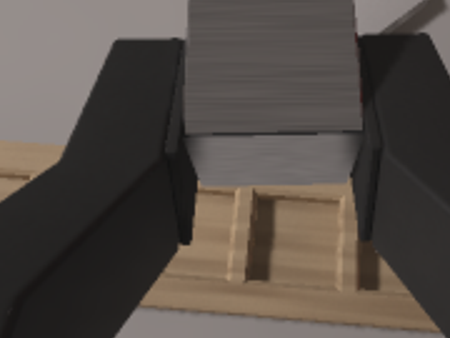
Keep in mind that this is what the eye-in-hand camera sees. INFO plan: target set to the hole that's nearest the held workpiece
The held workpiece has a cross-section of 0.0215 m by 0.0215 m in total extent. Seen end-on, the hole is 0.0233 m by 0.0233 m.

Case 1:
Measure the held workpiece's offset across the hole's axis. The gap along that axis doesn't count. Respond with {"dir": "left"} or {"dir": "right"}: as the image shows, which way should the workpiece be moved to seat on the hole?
{"dir": "right"}
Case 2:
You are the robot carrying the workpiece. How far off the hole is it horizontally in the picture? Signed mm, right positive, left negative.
-5.9 mm
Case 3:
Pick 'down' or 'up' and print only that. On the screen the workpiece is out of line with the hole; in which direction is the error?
up
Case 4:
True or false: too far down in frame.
False
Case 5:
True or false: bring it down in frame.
True
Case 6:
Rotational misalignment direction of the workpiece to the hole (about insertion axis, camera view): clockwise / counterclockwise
counterclockwise
